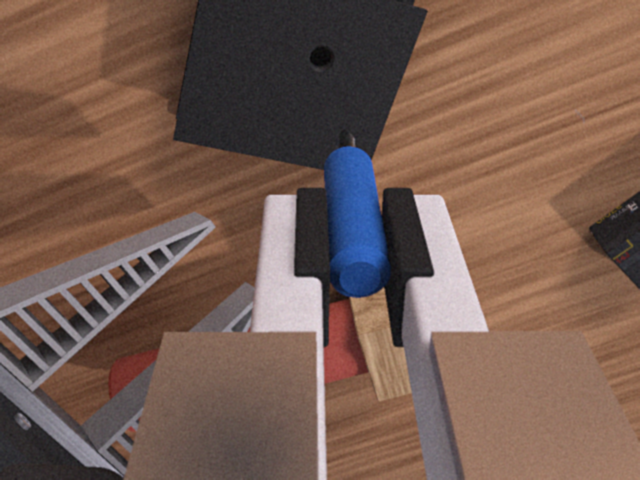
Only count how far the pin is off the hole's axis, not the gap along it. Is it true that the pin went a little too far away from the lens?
Yes

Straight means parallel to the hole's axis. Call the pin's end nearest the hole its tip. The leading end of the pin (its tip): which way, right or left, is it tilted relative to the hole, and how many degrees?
Right, 4°

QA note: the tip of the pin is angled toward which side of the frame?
Right

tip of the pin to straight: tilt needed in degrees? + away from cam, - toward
-6°

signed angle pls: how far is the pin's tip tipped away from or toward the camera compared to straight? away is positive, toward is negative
+6°

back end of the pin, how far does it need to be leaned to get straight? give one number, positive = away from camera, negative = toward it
+6°

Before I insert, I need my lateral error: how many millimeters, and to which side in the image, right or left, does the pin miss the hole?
1 mm, right

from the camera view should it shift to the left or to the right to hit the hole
to the left
